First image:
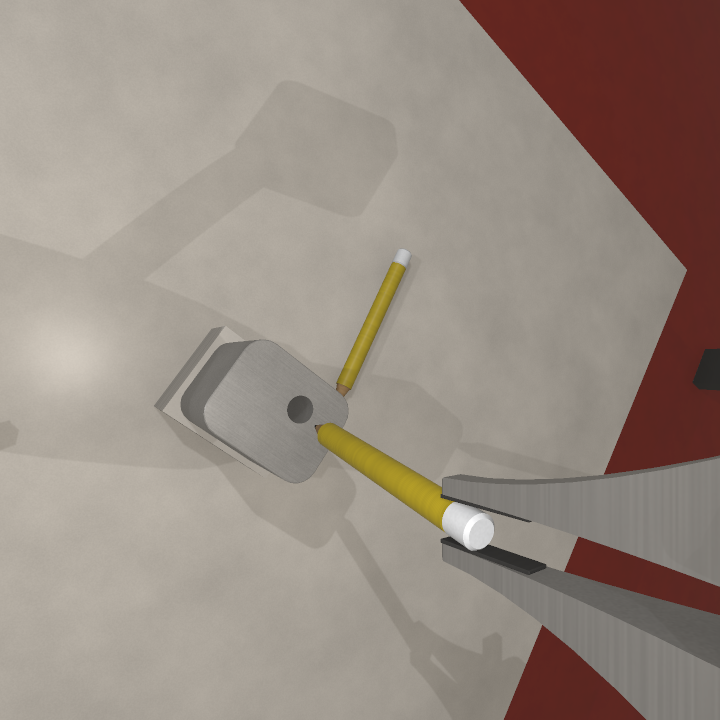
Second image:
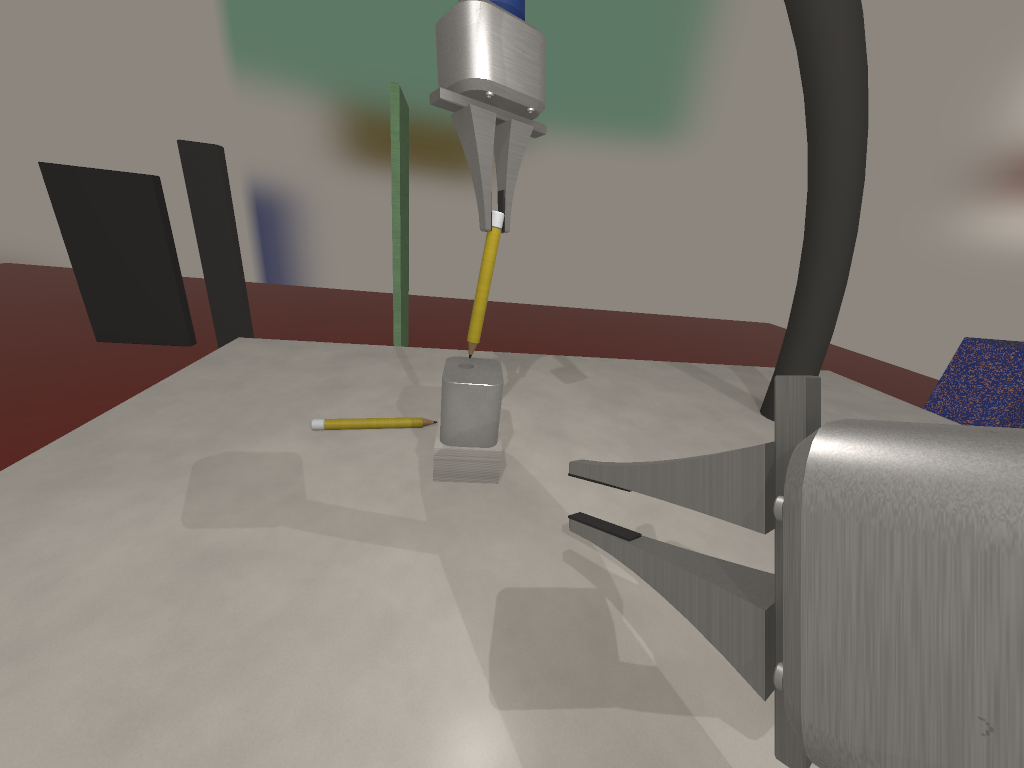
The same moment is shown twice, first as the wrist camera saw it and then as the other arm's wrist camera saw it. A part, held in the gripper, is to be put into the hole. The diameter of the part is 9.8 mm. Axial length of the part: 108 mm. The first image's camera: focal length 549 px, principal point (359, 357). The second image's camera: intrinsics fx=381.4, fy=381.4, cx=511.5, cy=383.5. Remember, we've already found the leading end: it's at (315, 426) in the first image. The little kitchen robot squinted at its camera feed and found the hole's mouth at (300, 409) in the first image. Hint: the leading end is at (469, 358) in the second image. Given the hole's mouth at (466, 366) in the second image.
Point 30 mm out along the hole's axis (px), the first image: (330, 416)
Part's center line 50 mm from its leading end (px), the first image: (371, 462)
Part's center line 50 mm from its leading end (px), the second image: (482, 294)
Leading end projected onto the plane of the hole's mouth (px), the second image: (469, 362)
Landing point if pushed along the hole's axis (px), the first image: (312, 425)
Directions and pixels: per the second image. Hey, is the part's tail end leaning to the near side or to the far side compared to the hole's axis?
Far side
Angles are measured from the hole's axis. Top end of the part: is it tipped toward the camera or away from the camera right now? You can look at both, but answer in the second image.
away
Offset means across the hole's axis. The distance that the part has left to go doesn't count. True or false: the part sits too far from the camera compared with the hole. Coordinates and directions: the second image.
True
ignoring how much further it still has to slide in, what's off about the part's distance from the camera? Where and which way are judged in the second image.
it's too far
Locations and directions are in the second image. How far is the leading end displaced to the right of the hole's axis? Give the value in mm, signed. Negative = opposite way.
2.4
